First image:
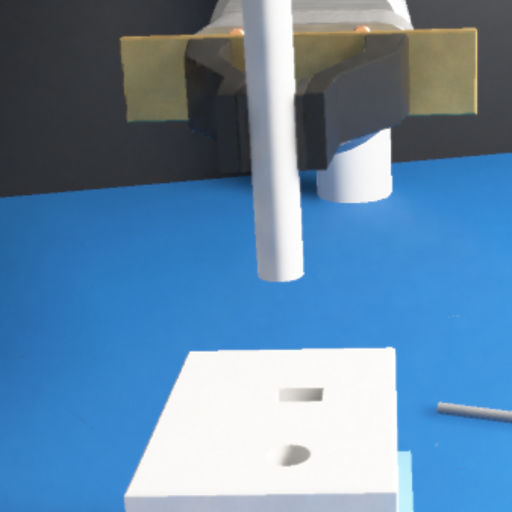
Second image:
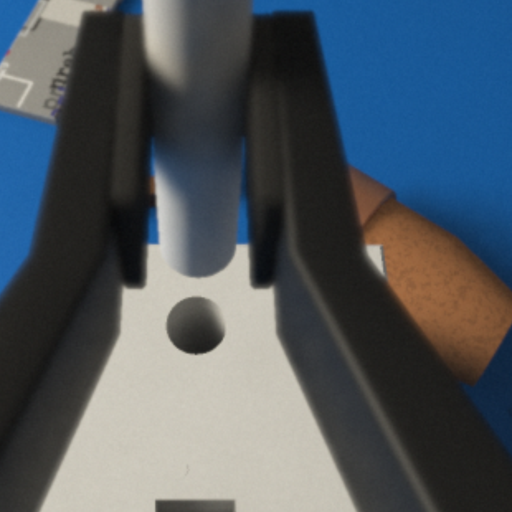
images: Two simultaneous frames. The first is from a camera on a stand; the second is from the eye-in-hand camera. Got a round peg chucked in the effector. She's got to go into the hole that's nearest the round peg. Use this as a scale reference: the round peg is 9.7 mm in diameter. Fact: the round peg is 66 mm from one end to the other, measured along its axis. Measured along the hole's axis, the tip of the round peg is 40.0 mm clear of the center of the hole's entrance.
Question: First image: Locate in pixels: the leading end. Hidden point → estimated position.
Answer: (280, 274)
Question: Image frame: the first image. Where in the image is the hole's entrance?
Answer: (288, 455)
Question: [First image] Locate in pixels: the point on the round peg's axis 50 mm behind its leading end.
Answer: (268, 39)
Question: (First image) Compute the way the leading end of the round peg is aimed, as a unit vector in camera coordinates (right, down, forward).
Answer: [0.02, 0.96, 0.29]
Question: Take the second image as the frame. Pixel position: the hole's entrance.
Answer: (196, 324)
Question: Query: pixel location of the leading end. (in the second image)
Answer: (198, 242)
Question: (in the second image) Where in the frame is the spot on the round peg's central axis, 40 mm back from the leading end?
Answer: (198, 32)
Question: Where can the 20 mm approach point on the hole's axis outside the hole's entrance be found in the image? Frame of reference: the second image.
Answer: (196, 268)
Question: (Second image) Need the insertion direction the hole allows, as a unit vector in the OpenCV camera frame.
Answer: [0.00, 0.65, 0.76]
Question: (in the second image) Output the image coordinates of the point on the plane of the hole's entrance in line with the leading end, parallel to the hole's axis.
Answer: (198, 363)
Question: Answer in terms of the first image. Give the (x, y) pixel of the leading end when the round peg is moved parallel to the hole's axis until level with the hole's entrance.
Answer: (289, 441)
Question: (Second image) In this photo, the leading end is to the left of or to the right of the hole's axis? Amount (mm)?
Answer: 0 mm
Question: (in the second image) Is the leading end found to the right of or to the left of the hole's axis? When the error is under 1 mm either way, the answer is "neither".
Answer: neither
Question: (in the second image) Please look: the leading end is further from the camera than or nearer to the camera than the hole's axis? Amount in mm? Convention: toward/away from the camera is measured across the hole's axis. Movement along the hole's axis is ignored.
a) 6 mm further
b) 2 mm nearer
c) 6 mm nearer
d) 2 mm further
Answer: c
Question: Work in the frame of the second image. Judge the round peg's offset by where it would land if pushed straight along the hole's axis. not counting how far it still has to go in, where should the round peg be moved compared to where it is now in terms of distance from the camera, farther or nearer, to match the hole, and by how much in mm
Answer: farther, 6 mm
